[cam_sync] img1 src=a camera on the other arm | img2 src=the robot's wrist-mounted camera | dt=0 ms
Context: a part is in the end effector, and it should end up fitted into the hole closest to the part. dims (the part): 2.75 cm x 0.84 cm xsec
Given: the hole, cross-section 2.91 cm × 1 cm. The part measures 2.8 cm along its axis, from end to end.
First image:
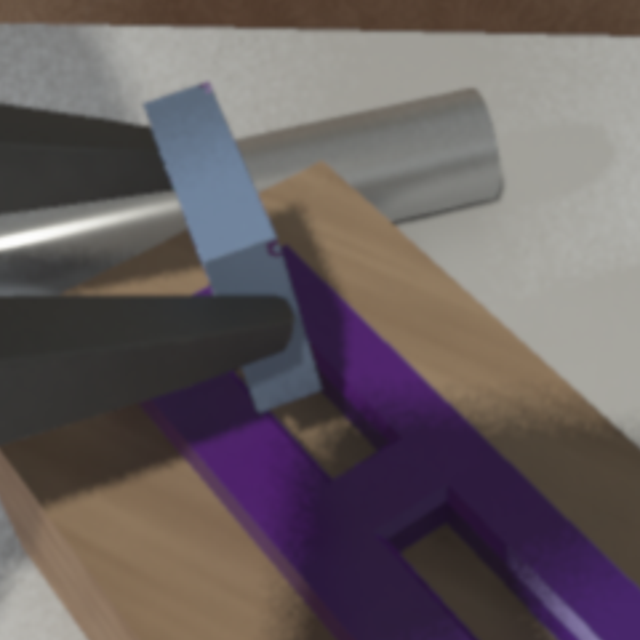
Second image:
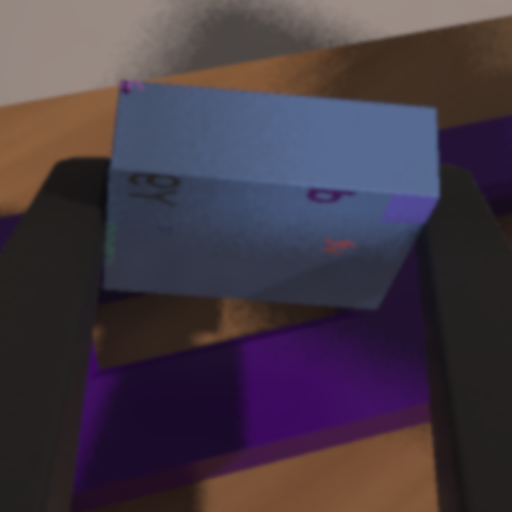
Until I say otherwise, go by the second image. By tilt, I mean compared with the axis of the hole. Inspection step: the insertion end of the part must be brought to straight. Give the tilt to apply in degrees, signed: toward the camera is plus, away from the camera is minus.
6°
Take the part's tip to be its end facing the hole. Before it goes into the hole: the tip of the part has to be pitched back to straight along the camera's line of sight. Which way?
Toward the lens
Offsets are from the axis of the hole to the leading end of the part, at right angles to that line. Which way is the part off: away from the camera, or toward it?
toward
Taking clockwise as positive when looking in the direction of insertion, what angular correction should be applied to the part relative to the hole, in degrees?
-17°
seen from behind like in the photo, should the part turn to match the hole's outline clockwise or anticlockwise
anticlockwise
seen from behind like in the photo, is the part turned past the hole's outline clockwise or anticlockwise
clockwise
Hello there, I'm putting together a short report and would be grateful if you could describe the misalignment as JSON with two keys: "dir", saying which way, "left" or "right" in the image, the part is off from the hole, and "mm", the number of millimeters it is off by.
{"dir": "right", "mm": 2}
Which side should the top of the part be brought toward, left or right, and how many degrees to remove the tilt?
Left, 2°
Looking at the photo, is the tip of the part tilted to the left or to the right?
To the left.
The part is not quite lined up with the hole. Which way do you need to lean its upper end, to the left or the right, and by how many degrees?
To the left, 2°
